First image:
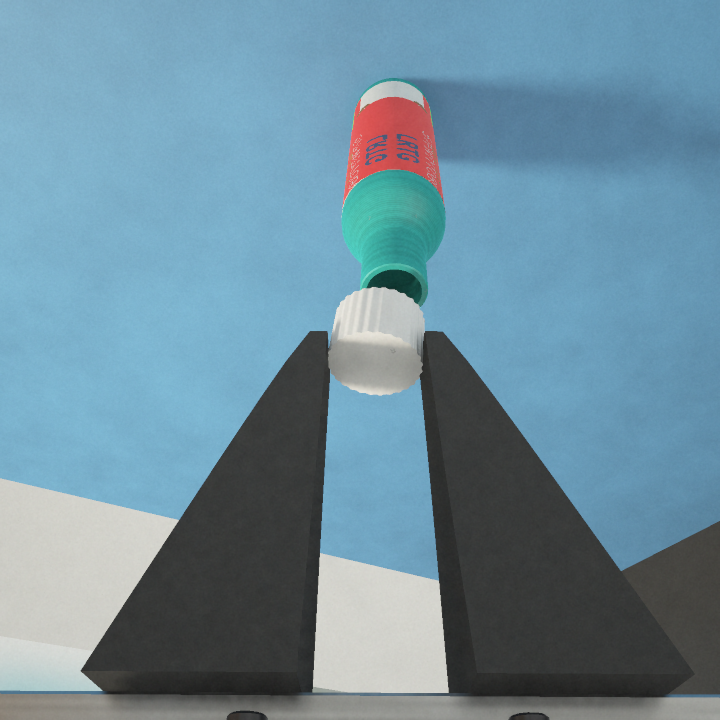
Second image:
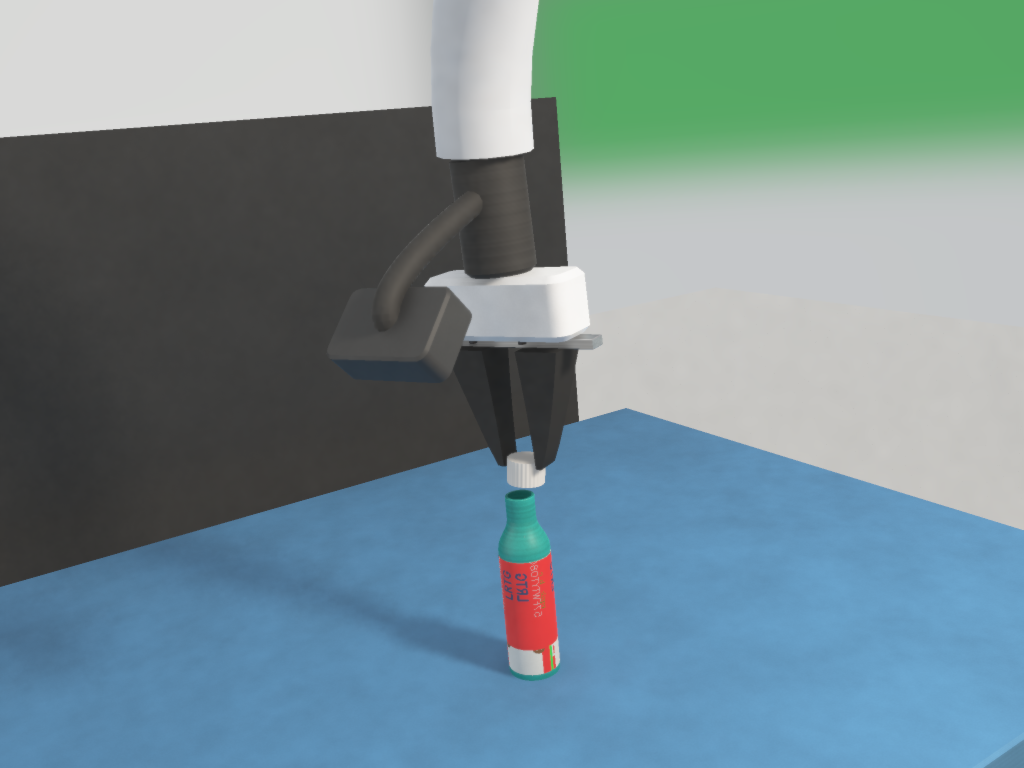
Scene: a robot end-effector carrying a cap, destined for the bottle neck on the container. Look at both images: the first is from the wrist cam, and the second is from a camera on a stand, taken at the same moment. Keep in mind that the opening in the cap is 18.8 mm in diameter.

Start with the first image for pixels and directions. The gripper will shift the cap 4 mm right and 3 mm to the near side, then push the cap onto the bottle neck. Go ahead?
Not yet. Swing the cap's tail end 4.2 deg right and 3.1 deg to the near side, pivoting on its leading end. Then make that move, and push it straight on.
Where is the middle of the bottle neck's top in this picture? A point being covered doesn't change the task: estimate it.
(394, 292)
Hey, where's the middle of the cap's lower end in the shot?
(379, 321)
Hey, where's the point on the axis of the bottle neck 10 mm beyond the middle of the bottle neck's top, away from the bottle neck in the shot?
(394, 317)
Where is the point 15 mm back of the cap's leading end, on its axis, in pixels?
(374, 364)
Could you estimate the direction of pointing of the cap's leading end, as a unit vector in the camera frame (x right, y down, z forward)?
[0.11, -0.74, 0.66]
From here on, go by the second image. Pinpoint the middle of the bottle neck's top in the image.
(519, 494)
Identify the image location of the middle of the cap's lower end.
(526, 481)
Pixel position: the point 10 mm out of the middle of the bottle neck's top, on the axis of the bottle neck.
(518, 479)
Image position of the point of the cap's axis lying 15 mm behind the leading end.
(526, 457)
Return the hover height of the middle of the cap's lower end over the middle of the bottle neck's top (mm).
8 mm
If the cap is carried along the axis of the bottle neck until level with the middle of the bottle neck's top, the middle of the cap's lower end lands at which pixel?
(527, 493)
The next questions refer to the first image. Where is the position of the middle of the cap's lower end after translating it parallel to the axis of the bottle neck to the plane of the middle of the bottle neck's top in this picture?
(380, 301)
